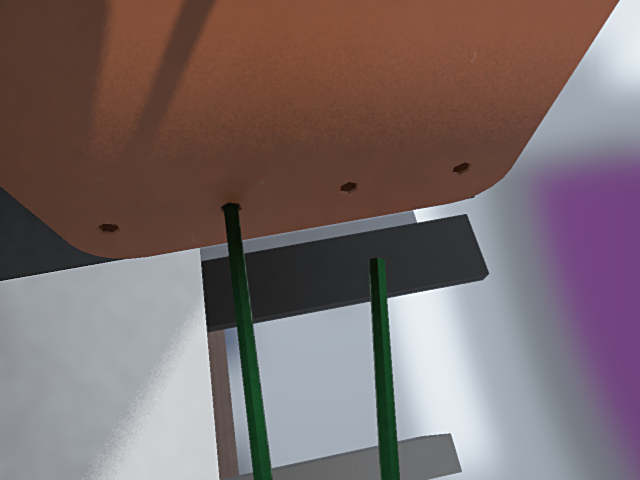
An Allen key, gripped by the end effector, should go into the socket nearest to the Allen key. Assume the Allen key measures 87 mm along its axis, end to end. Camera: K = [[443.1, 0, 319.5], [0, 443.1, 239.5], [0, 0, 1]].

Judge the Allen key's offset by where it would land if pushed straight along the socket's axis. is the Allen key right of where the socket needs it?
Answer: yes
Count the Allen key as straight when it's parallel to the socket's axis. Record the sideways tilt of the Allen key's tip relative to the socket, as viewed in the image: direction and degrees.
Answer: Right, 11°
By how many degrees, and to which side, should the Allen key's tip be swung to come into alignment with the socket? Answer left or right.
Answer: 11 degrees, left
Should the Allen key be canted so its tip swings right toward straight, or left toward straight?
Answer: Left
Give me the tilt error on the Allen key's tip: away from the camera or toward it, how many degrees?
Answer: Away from the camera, 3°
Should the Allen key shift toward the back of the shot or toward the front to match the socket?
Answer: Toward the back
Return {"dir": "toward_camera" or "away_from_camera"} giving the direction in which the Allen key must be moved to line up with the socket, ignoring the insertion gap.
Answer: {"dir": "away_from_camera"}
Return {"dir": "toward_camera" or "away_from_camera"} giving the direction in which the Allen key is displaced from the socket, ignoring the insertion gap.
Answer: {"dir": "toward_camera"}
